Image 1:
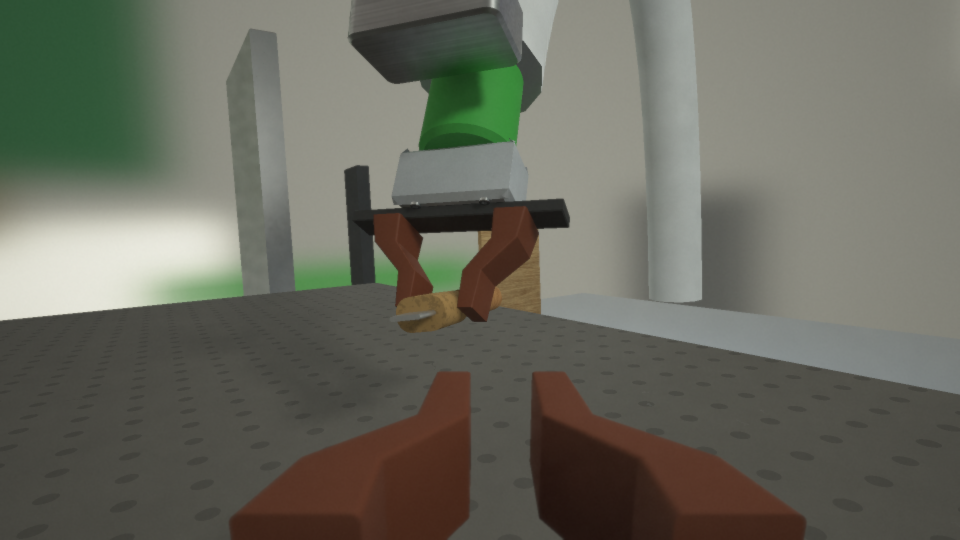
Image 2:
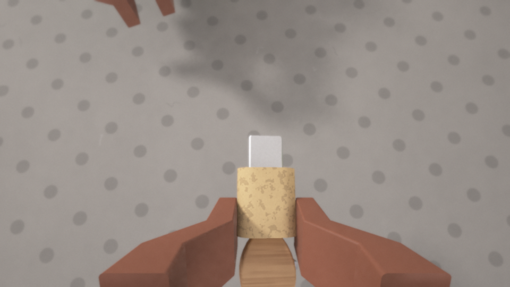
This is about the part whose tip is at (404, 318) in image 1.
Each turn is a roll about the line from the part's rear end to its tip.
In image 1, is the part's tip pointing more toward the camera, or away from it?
Toward
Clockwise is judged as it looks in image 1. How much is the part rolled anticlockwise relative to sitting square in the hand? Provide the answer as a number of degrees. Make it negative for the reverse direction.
+6.5
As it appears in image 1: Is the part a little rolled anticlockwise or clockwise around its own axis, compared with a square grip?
Anticlockwise
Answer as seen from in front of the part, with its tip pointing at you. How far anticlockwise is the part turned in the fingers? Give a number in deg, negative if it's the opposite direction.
+6.5
